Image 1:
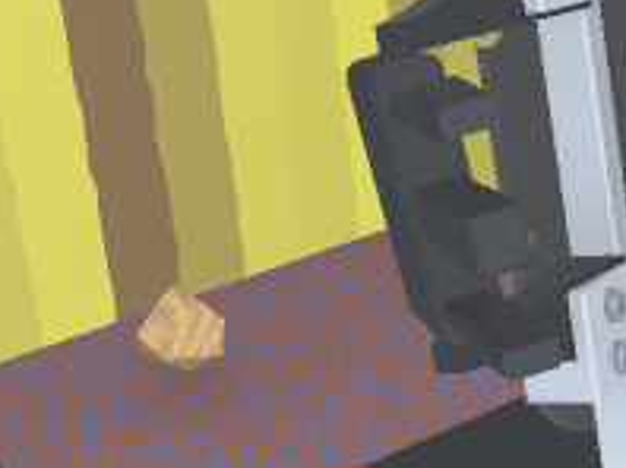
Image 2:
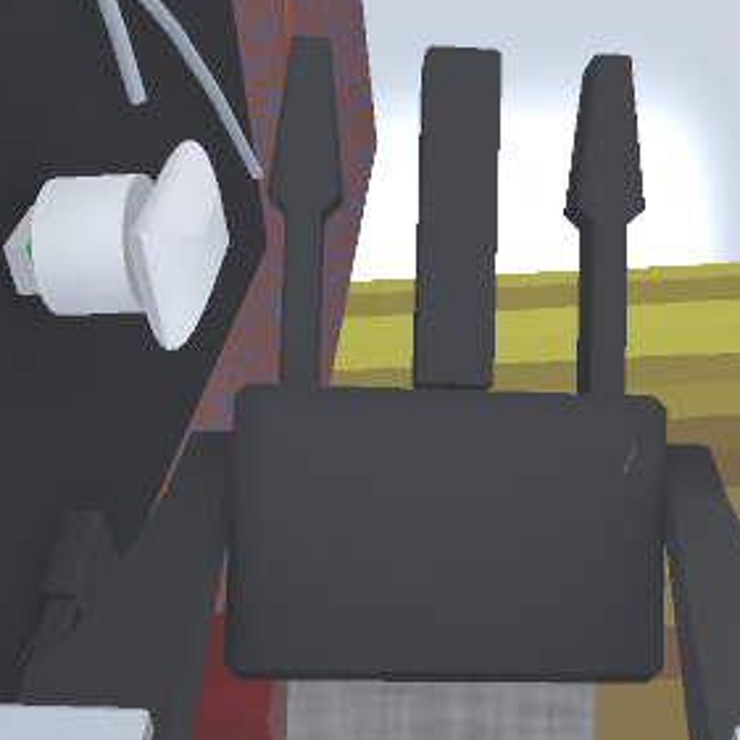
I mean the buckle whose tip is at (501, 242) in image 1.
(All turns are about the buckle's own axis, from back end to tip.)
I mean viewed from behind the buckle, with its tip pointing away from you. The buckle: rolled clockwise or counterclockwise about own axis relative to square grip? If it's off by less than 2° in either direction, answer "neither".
Clockwise
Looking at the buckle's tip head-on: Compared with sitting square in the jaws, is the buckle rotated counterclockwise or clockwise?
Counterclockwise
